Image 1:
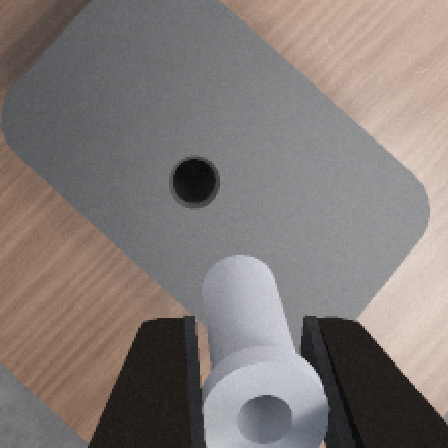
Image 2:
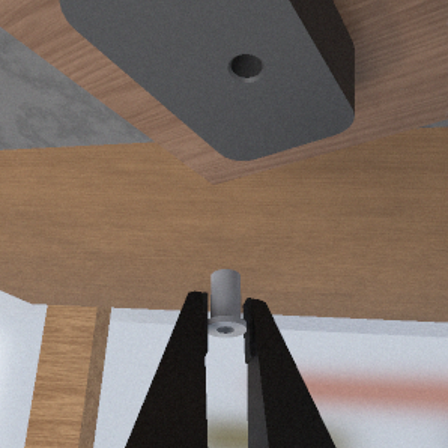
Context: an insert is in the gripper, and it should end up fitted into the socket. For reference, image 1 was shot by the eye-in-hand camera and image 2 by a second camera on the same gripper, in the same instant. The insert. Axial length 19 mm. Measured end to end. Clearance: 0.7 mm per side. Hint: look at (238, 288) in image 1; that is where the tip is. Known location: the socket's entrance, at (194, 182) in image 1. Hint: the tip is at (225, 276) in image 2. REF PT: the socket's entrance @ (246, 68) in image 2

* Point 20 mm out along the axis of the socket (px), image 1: (201, 209)
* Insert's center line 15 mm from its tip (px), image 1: (258, 387)
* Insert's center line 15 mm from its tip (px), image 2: (225, 318)
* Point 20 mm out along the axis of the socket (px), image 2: (243, 119)
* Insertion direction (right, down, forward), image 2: [0.07, -0.97, 0.22]
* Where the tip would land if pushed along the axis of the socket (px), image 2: (239, 83)
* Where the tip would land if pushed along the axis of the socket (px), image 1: (196, 151)

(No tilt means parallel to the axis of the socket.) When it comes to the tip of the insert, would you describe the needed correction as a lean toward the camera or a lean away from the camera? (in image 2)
Toward

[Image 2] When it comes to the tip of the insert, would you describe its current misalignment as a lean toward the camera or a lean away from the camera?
Away

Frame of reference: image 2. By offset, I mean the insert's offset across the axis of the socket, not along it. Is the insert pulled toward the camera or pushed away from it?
pushed

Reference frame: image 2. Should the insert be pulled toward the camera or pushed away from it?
pulled

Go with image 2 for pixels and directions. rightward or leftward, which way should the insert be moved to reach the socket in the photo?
rightward

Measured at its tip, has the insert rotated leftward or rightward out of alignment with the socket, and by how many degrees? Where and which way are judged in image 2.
Leftward, 3°

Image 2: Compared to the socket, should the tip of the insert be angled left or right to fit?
Right.

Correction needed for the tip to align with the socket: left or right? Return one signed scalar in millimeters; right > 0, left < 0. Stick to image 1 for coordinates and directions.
-2.5
